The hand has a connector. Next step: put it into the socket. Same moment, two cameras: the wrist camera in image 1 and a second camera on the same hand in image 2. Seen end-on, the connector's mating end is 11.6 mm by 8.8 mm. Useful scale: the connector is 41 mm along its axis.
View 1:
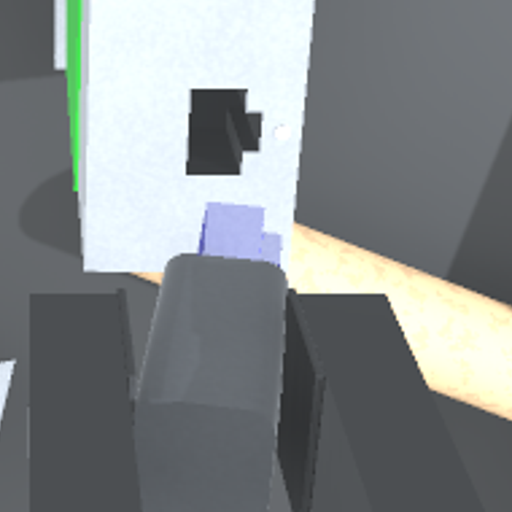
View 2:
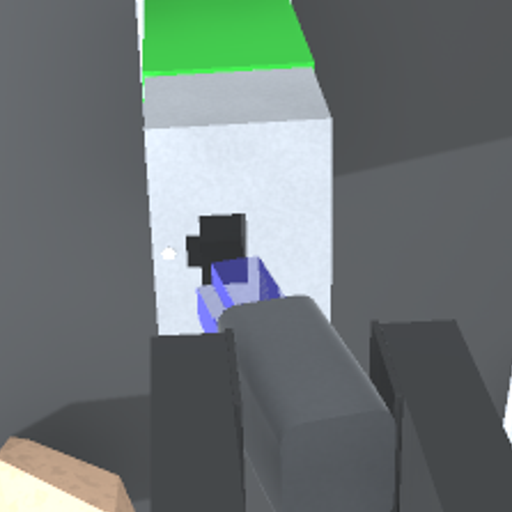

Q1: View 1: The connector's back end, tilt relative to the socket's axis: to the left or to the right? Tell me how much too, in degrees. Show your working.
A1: Leading end at [232, 247]
30 mm back along its center line: [211, 398]
If it were straight, that would be at [274, 398]
The difference has a component of 61.3 px to the left
At about 10.35 px/mm, that's 61.3 / 10.35 = 5.9 mm
Its back end leans asin(5.9 / 30) = 11° that way, so its leading end points to the right
Final answer: Left, 11°

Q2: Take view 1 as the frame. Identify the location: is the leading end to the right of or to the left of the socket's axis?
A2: Left

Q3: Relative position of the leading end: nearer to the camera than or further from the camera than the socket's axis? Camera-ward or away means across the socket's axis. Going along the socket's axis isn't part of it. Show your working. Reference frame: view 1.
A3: View 1: leading end at [232, 247], socket at [216, 132]
View 2: leading end at [235, 296], socket at [223, 249]
Let g be the gap along the axis, d the offset away from view 1's camera, and s the offset to the right in view 1
s ≈ -1.9 mm
In view 1 it looks 13.4 mm out along the axis: 0.43 g + 0.9 d + 0.01 s = 13.4
In view 2 it looks 6.5 mm out along the axis: 0.46 g - 0.86 d + 0.21 s = 6.5
Solving: g = 22.6 mm, d = 4.1 mm
Final answer: Further

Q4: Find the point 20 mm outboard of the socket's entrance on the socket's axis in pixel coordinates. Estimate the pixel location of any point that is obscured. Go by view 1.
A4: [237, 203]

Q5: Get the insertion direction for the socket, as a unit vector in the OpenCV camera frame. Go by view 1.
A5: [0.00, -0.43, 0.90]

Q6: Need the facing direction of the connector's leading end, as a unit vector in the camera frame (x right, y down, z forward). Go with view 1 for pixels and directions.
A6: [0.20, -0.44, 0.88]

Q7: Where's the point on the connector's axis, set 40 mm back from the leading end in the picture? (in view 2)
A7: [334, 468]

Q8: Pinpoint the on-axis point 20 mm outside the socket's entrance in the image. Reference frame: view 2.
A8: [231, 315]

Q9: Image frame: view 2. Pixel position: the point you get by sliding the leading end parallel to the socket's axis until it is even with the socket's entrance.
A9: [226, 224]

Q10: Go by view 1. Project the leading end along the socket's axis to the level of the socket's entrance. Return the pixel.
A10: [209, 163]

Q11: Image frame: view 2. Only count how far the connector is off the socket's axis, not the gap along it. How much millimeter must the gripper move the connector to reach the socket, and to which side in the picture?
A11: 0.9 mm to the left
